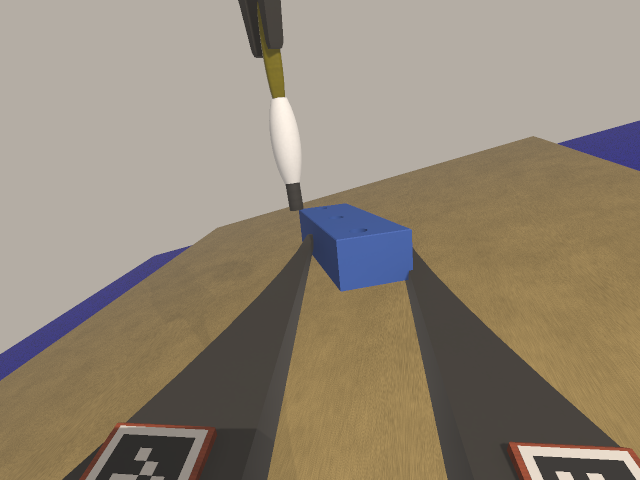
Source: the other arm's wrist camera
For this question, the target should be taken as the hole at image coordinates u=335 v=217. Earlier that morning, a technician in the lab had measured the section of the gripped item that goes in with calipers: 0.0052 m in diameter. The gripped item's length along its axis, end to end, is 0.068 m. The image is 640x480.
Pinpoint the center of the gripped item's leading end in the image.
(296, 209)

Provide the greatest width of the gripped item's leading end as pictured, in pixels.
14 px

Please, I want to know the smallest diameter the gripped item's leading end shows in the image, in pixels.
2 px

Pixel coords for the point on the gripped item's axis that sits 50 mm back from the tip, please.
(273, 64)

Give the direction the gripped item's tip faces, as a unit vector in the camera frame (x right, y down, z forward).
[0.15, 0.96, 0.22]

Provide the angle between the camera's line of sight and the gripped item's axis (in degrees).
83°

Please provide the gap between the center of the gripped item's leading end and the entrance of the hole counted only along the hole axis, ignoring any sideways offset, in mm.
5.3 mm

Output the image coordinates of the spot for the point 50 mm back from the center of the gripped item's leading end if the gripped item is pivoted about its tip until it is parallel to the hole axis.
(280, 62)

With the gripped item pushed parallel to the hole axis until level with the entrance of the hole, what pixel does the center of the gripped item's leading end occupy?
(298, 223)

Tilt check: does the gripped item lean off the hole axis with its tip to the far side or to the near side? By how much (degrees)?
Near side, 1°

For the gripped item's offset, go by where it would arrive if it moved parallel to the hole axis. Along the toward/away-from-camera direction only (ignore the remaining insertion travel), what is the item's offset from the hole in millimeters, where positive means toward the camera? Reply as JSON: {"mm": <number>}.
{"mm": 5.5}

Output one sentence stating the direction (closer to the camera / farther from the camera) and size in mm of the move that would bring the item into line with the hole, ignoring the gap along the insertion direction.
Move it 5.5 mm farther from the camera.

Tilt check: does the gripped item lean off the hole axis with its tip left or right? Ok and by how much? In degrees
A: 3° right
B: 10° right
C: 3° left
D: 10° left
A

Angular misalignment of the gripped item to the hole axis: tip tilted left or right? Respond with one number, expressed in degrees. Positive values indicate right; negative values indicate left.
3
